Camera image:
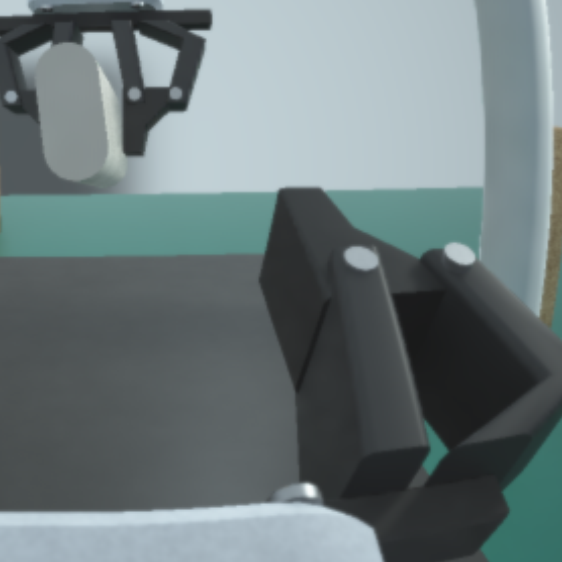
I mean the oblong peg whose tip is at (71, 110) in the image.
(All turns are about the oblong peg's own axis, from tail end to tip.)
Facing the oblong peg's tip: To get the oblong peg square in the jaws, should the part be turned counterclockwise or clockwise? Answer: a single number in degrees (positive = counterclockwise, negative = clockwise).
-7

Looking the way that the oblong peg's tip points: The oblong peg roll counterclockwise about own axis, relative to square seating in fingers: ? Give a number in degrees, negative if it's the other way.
-7

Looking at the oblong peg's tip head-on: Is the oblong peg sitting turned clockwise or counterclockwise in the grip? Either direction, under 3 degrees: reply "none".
counterclockwise

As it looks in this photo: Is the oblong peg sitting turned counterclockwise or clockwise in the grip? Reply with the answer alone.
counterclockwise
